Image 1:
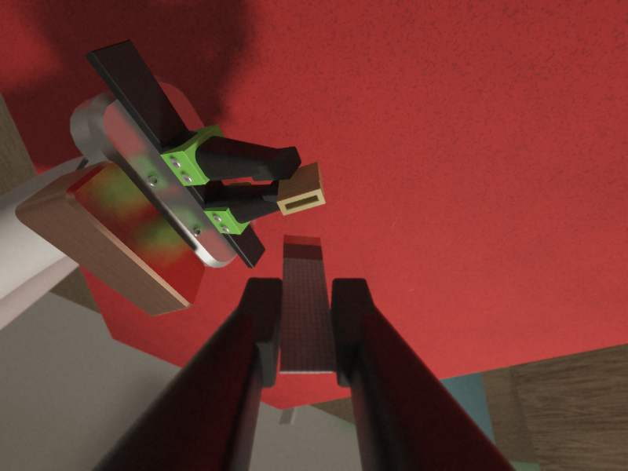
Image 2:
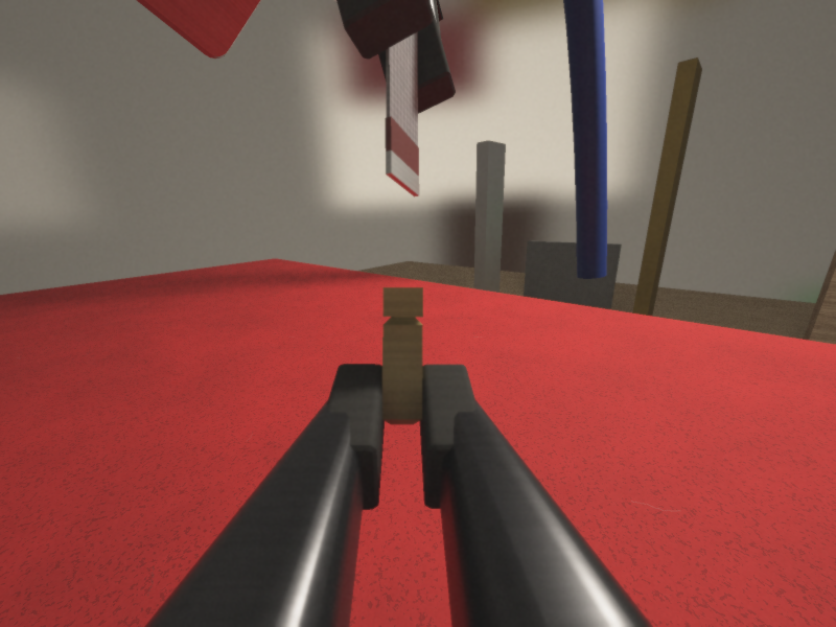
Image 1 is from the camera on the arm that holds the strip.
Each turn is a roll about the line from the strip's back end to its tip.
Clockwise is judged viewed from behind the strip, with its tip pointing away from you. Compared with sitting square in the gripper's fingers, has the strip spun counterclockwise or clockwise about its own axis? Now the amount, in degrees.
8 deg clockwise

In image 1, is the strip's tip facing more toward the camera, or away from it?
Away

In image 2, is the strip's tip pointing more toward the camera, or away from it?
Toward
